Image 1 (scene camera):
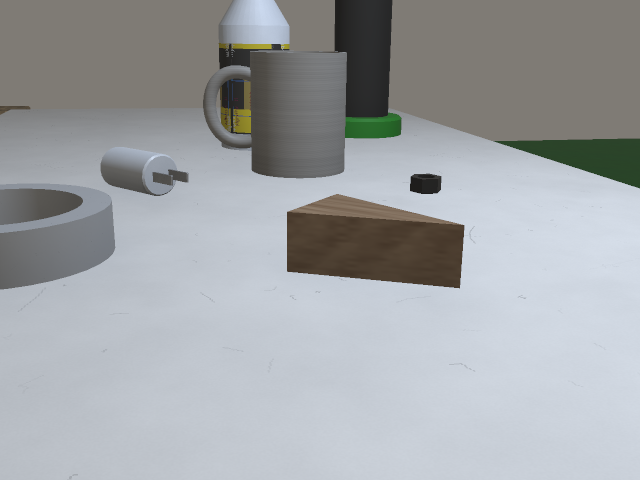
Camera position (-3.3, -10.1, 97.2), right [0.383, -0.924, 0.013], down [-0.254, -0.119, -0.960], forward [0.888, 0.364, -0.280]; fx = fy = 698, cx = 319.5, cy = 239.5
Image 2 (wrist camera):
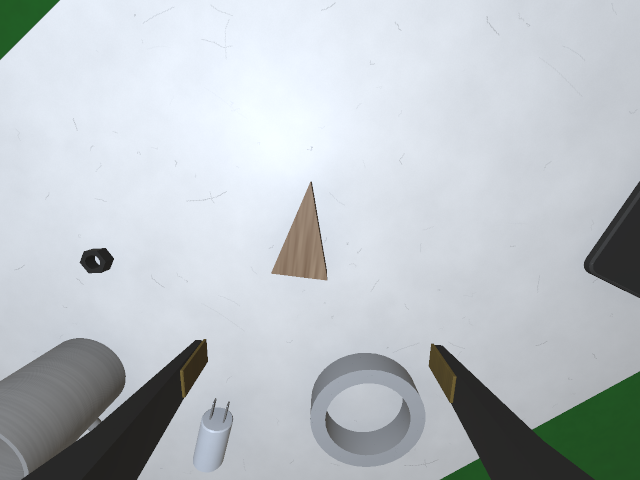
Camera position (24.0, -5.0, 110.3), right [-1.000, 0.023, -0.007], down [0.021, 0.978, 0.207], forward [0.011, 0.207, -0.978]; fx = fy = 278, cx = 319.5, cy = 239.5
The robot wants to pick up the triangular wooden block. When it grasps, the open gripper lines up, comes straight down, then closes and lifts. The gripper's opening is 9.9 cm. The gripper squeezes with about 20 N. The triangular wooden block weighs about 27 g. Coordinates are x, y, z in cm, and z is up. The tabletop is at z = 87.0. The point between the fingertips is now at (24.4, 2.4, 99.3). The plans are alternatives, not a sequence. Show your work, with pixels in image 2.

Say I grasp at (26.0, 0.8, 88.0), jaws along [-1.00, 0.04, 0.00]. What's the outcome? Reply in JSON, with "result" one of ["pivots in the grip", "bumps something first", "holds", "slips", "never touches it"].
Open fingertips: (240, 252) and (359, 255)
Their height above the table: 1.0 cm
Way in: clear.
The fingers overlap it by 1.8 cm from their tips.
Width at the pads: 3.9 cm
Once gripped, the pads press on it about 15° from head-on.
Weight: about 27 g
Center of mass: (303, 242), 1.1 cm horizontally from the middle of where it's gripped
The pads can hold that.
Answer: {"result": "holds"}

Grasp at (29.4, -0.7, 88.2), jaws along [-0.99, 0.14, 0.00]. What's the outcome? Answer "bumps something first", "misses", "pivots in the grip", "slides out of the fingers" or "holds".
Open fingertips: (195, 229) and (317, 244)
Their height above the table: 1.2 cm
Way in: a finger hits the triangular wooden block at (319, 241).
Answer: bumps something first

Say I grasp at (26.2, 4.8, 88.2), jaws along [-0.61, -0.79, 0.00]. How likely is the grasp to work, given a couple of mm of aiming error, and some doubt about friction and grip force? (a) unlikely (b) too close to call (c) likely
Open fingertips: (266, 341) and (334, 254)
Their height above the table: 1.2 cm
Way in: clear.
The fingers overlap it by 1.6 cm from their tips.
They only catch its edge, so the first finger pushes it aside.
Answer: a

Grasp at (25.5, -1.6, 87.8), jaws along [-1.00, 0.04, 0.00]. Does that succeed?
Open fingertips: (244, 223) and (364, 225)
Their height above the table: 0.8 cm
Way in: clear.
The fingers overlap it by 2.0 cm from their tips.
Width at the pads: 2.3 cm
Once gripped, the pads press on it about 15° from head-on.
Weight: about 27 g
Center of mass: (303, 242), 1.4 cm horizontally from the middle of where it's gripped
The pads can hold that.
Answer: Yes

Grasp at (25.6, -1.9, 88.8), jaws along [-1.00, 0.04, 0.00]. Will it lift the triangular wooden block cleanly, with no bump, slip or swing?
Open fingertips: (239, 221) and (366, 223)
Their height above the table: 1.8 cm
Way in: clear.
The fingers overlap it by 1.0 cm from their tips.
Width at the pads: 2.2 cm
Once gripped, the pads press on it about 15° from head-on.
Weight: about 27 g
Center of mass: (303, 242), 1.7 cm horizontally from the middle of where it's gripped
The pads can hold that.
Answer: Yes

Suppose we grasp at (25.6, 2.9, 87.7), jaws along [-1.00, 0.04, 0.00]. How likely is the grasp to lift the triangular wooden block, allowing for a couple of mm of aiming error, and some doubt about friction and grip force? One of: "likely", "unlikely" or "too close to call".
Open fingertips: (247, 275) and (363, 277)
Their height above the table: 0.7 cm
Way in: clear.
The fingers overlap it by 2.1 cm from their tips.
They meet a corner or a slope.
That's too steep for friction to hold.
Answer: unlikely
